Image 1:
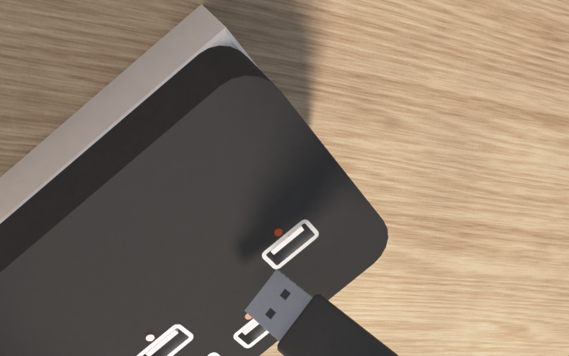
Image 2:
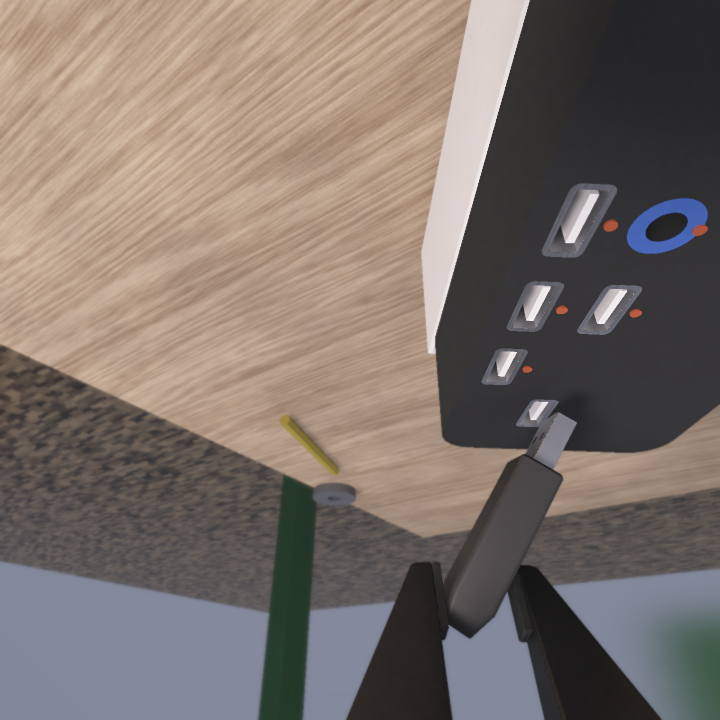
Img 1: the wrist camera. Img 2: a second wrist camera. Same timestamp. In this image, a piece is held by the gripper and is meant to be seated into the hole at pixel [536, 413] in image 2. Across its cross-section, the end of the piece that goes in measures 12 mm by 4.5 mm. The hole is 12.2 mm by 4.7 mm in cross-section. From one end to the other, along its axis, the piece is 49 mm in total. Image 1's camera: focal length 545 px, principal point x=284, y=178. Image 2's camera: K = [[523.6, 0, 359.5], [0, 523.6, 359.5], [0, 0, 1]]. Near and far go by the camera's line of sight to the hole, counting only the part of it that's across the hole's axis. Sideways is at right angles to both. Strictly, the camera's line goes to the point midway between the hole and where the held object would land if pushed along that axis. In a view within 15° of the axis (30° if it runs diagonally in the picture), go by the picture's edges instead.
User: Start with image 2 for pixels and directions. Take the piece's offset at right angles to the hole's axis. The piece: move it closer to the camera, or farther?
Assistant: Farther

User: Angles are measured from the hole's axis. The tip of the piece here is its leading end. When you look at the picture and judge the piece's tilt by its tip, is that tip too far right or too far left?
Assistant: The tip is too far right.

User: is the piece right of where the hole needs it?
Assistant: yes

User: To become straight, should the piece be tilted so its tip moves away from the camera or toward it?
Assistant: It should be tilted so its tip moves away from the camera.

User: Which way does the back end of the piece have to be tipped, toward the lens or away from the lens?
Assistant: Toward the lens
